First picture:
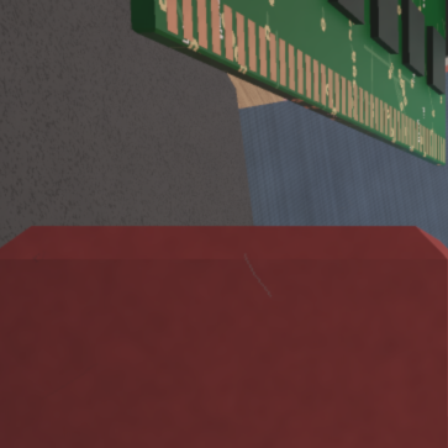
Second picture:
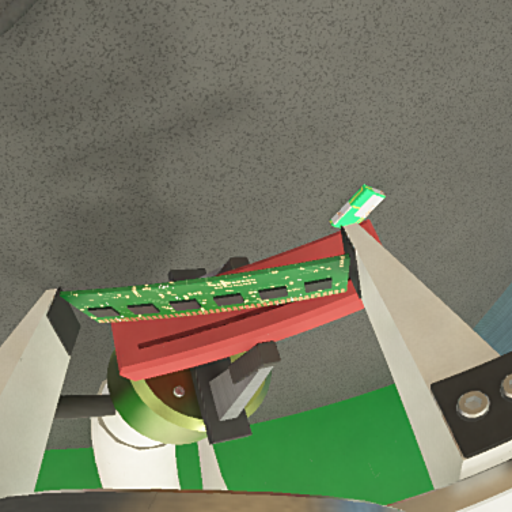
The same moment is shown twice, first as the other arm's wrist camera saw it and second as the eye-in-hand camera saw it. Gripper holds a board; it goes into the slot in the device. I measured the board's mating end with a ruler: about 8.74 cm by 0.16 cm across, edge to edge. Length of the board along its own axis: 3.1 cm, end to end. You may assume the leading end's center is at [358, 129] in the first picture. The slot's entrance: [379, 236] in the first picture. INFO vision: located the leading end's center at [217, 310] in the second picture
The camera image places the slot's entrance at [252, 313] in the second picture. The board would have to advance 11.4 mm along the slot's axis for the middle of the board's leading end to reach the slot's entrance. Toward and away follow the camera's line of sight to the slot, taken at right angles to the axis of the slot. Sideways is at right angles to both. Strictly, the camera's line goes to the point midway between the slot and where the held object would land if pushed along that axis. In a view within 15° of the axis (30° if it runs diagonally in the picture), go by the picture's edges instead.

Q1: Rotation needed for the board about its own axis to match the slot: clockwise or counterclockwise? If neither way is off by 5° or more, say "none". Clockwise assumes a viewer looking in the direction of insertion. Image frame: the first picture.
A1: Counterclockwise

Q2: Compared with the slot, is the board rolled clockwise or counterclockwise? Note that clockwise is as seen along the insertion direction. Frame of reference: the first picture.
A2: Clockwise

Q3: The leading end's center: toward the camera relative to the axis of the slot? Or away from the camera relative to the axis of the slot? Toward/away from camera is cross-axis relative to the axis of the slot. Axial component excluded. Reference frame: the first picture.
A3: Toward

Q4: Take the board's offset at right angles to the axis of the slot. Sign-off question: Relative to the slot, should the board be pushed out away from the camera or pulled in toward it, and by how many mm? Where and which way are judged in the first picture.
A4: Out away from the camera, 10 mm

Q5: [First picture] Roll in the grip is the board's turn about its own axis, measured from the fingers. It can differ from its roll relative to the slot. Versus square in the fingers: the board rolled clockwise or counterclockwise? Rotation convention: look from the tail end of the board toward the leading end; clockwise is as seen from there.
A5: Clockwise

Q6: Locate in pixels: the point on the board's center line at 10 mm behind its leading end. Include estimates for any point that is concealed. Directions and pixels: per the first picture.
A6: [357, 33]

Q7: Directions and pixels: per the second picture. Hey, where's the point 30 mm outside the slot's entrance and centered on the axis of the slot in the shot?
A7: [238, 287]

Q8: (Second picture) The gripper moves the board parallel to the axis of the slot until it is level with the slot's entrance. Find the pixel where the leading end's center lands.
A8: [224, 318]

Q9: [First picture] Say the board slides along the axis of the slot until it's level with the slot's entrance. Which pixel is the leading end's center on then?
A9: [360, 235]
